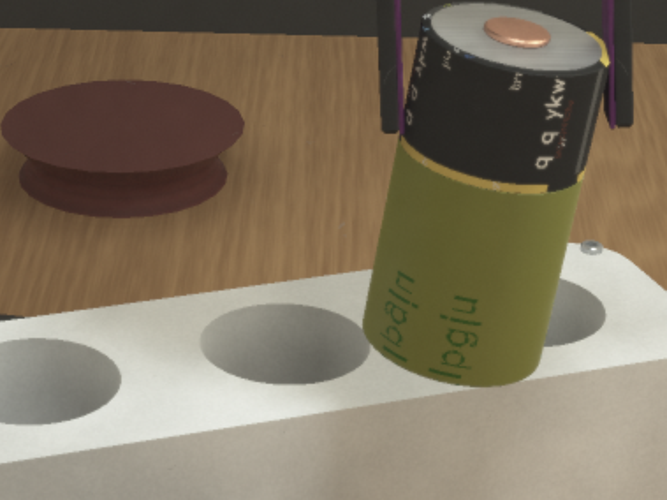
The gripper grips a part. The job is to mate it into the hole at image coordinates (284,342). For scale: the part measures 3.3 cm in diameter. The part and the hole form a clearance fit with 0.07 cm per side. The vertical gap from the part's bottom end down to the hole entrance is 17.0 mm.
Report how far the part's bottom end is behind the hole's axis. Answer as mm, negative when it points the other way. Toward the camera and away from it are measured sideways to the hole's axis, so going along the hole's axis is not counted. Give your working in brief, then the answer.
Tip at [450, 340], hole at [284, 342]
Gap along the axis ≈ 17.0 mm
Pushed straight in, it lands at [446, 421]
Its miss has a component of 70.0 px toward the viewer
Scale that way ≈ 2.53 px/mm
Offset = 70.0 / 2.53 = 27.7 mm
Answer: -27.7
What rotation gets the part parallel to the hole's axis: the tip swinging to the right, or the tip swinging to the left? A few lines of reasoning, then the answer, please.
Tip at [450, 340]
50 mm back along its center line: [503, 93]
If it were straight, that would be at [463, 88]
The difference has a component of 40.4 px to the right
At about 5.78 px/mm, that's 40.4 / 5.78 = 7.0 mm
Its top leans asin(7.0 / 50) = 8° that way, so its tip points to the left
Answer: Right
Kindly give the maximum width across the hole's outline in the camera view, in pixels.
171 px
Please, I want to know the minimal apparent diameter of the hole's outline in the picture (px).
81 px
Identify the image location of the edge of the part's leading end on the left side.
[361, 325]
